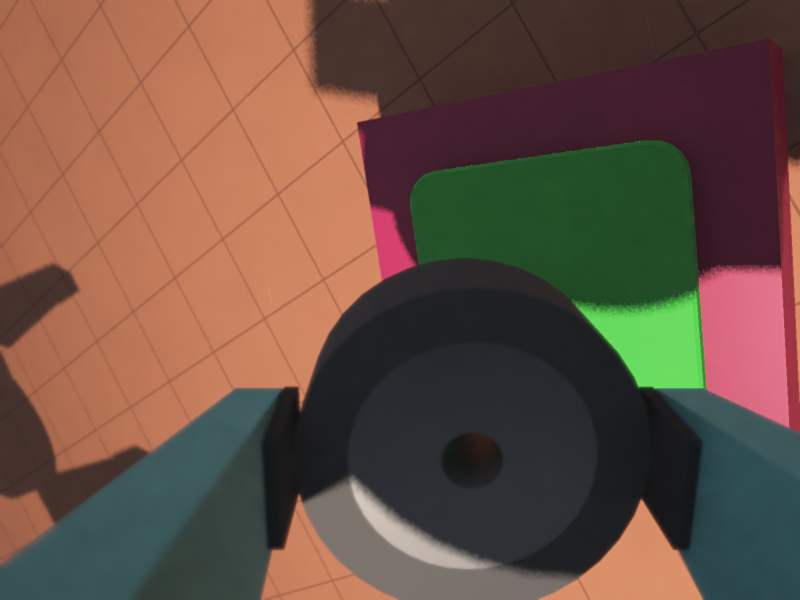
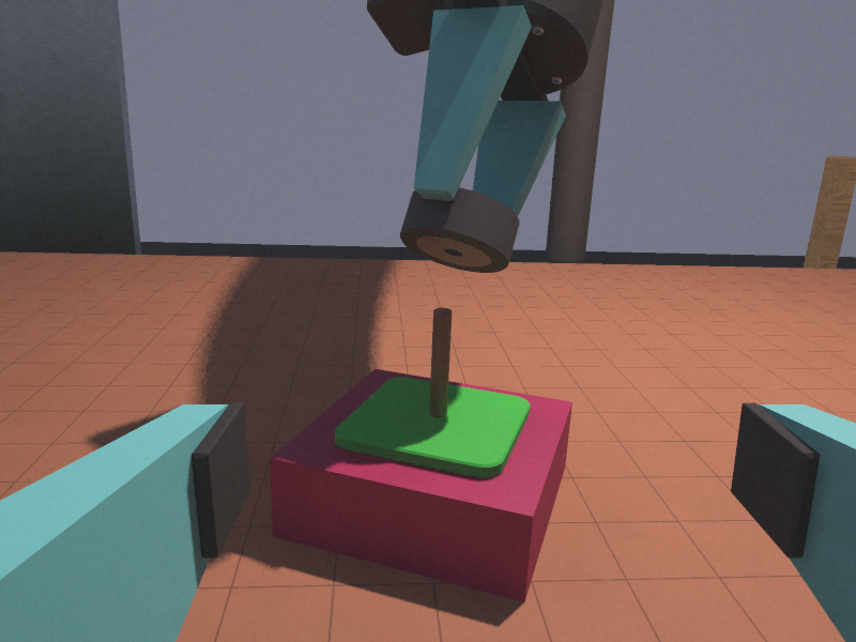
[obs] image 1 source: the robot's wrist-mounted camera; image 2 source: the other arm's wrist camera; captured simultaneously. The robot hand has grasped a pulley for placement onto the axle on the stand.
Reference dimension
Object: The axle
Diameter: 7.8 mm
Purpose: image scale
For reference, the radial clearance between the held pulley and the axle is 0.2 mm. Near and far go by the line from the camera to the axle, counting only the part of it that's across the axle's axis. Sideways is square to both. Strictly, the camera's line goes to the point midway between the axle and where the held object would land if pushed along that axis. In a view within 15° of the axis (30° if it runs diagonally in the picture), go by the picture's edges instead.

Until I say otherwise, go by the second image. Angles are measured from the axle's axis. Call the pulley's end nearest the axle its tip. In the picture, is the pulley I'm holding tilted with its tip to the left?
Yes
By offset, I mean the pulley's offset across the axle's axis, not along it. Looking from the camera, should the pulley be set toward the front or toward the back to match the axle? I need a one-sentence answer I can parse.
It should be set toward the front.
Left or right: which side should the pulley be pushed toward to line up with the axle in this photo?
left
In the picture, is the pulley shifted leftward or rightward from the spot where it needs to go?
It's shifted rightward.
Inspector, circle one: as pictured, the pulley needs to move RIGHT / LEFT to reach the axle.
Left
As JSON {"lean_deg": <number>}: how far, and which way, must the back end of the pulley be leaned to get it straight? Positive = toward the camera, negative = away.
{"lean_deg": 29}
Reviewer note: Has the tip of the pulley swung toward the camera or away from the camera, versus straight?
The tip has swung 29° toward the camera.
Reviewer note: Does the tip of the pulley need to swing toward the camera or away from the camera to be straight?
The tip needs to swing 29° away from the camera.
